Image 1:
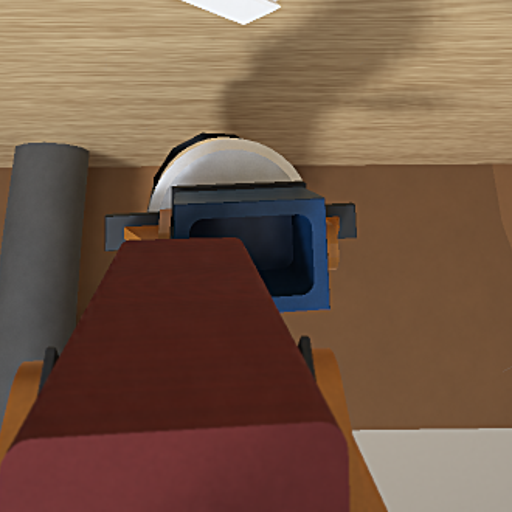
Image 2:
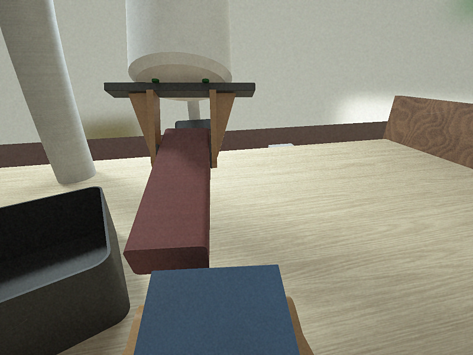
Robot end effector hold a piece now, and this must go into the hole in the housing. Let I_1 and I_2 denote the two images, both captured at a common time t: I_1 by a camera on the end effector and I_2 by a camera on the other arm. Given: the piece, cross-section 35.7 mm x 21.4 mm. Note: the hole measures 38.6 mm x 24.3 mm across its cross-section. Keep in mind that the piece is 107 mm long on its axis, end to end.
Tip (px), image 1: [181, 277]
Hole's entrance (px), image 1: [252, 257]
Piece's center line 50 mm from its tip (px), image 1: [181, 341]
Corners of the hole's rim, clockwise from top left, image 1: [189, 219], [311, 213], [314, 294], [190, 302]
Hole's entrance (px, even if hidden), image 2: [216, 286]
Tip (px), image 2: [169, 261]
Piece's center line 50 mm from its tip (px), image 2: [181, 186]
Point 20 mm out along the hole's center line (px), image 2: [216, 245]
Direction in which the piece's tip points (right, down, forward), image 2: [0.08, 0.65, -0.76]
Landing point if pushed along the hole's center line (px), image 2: [164, 287]
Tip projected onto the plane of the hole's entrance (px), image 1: [182, 268]
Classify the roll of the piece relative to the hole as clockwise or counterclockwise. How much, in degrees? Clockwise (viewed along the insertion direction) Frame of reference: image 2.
Clockwise, 2°
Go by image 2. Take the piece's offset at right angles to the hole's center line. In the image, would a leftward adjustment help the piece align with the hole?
No
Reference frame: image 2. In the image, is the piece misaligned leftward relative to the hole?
Yes
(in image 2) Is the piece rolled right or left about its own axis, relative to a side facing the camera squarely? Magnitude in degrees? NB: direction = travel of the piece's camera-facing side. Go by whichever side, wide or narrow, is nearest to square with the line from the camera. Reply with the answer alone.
Left, 14°
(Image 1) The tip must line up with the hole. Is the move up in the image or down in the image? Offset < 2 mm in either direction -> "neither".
Up
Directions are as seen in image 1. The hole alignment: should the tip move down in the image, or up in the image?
Up
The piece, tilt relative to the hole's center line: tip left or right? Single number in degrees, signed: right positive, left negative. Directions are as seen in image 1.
0
